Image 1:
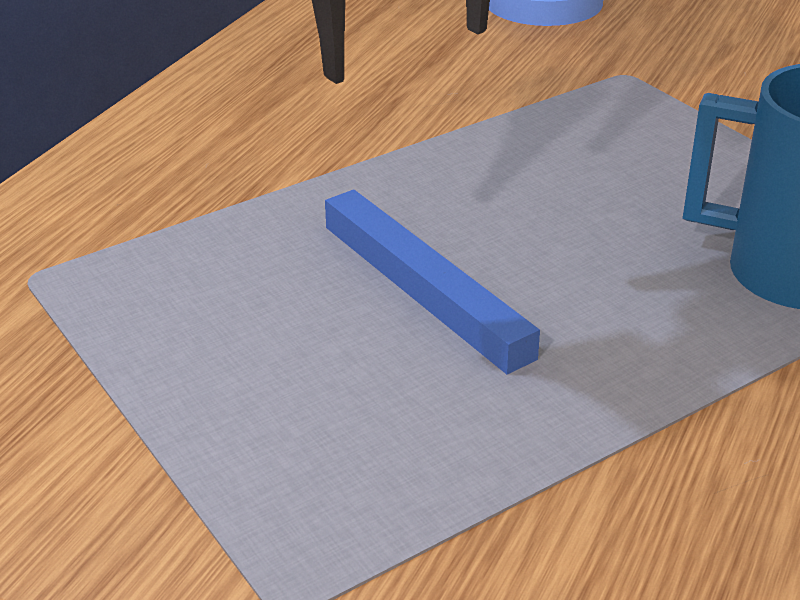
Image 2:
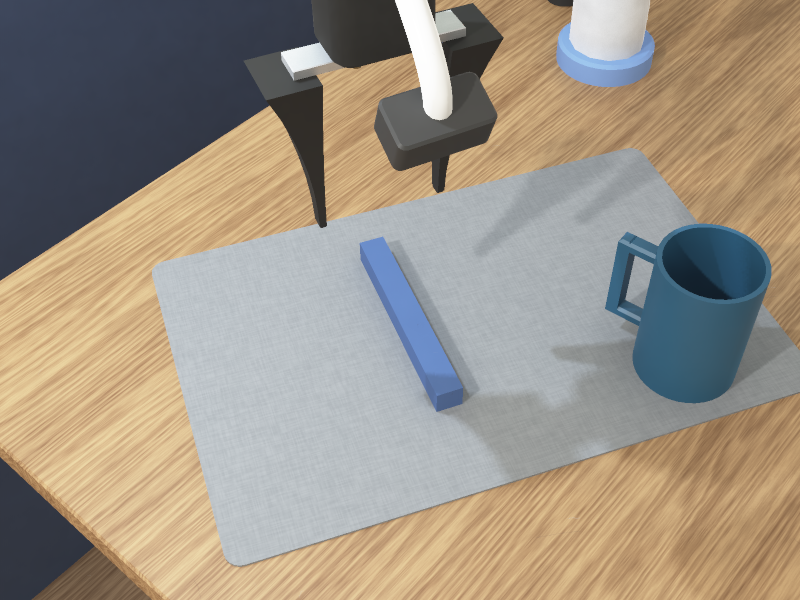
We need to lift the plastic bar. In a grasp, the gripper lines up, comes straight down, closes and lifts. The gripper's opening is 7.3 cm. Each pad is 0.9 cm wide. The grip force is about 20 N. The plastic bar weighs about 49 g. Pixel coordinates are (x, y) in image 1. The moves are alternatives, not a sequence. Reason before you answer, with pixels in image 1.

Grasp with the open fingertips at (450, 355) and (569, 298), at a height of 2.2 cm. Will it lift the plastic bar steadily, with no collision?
Way in: clear.
Between the pads: nothing. They close 0.3 cm short of it.
Answer: No.

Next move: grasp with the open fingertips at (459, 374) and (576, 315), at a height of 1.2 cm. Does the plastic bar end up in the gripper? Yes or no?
Way in: clear.
The fingers overlap it by 0.7 cm from their tips.
Width at the pads: 1.9 cm
Once gripped, the pads press on it head-on.
Weight: about 49 g
Center of mass: (424, 274), 7.6 cm horizontally from the middle of where it's gripped
The pads can hold that.
Answer: Yes
